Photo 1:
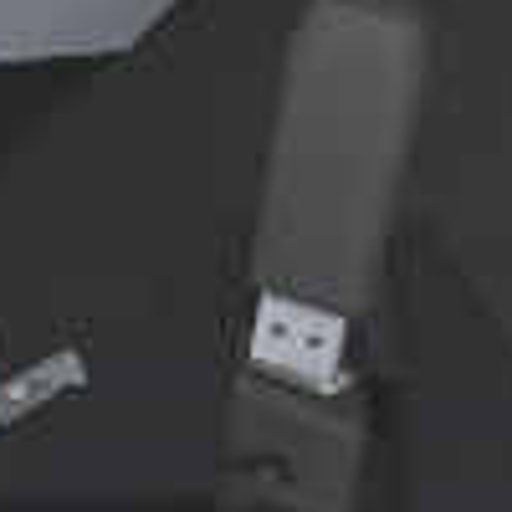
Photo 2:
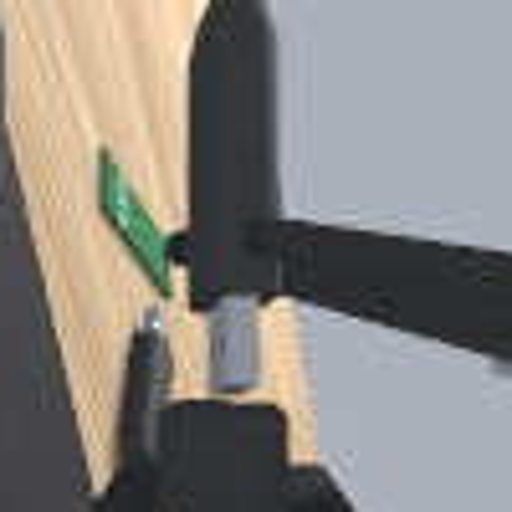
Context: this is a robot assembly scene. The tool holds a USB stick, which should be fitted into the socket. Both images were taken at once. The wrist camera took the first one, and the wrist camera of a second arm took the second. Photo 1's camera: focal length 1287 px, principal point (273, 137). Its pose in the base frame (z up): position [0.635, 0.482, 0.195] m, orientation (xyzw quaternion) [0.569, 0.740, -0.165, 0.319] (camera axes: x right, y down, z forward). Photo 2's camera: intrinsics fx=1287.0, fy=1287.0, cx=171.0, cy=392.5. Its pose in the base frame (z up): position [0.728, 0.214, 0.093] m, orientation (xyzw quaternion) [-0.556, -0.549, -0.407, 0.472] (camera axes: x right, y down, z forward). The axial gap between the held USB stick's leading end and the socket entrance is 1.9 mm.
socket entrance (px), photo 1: (300, 369)
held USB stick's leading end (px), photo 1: (293, 363)
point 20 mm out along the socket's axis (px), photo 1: (315, 242)
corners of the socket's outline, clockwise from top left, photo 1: (253, 361), (272, 347), (347, 377), (330, 392)
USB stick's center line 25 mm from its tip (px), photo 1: (327, 205)
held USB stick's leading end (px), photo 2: (232, 391)
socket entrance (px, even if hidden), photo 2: (216, 405)
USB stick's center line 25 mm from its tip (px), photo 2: (232, 210)
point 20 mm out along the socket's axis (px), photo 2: (217, 257)
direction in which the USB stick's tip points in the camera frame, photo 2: [0.00, 0.99, -0.13]
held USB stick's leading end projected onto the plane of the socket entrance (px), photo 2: (232, 405)
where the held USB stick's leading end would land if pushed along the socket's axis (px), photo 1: (292, 375)
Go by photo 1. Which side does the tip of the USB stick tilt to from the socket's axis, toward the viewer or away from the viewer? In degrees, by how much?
2 degrees away
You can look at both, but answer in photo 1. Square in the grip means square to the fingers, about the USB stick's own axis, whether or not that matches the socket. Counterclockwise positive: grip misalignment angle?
-16°
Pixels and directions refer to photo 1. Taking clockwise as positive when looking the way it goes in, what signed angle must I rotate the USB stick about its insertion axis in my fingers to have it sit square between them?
-16°
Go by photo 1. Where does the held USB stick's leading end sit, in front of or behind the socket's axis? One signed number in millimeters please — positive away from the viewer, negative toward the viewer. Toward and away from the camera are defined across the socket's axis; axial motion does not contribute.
-1.9
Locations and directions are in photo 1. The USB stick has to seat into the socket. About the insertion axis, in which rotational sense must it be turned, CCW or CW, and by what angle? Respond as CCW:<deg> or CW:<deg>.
CW:13
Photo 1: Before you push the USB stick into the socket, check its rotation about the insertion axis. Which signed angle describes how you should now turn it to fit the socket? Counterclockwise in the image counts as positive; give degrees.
-13°
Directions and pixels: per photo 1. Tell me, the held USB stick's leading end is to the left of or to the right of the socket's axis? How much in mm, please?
1.0 mm left
